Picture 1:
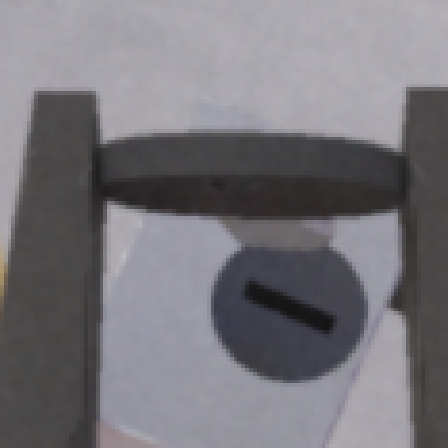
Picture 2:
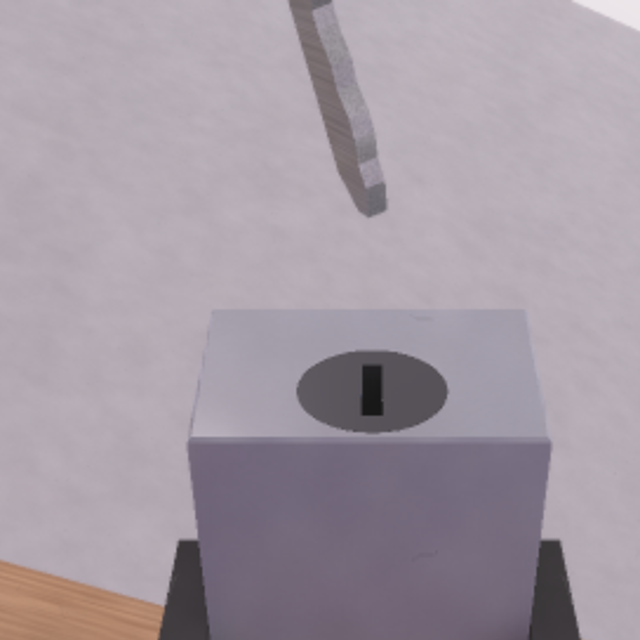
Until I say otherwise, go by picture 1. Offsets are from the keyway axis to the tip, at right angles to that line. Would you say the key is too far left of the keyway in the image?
Yes

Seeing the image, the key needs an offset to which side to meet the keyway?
The right

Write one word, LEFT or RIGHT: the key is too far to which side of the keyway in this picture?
LEFT

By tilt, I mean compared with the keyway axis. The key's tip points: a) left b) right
b

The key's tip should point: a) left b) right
a

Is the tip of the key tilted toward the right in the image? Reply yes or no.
yes

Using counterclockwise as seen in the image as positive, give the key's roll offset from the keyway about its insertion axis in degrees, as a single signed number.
21

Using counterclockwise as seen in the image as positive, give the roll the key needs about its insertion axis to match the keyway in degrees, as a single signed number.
-21

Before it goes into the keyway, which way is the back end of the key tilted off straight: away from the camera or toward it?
The back end is tilted 15° toward the camera.

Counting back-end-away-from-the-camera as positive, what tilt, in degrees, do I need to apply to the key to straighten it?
15 degrees
